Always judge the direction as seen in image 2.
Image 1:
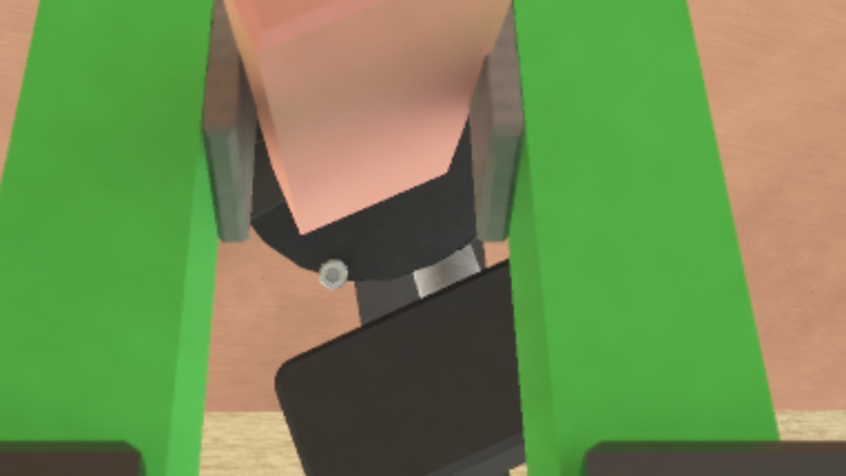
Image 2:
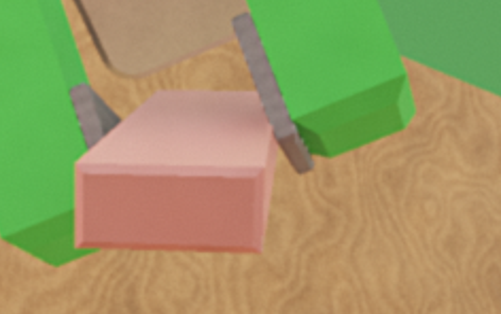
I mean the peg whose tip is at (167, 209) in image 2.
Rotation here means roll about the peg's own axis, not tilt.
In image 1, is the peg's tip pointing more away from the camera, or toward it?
Away
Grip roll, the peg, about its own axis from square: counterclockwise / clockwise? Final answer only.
Clockwise
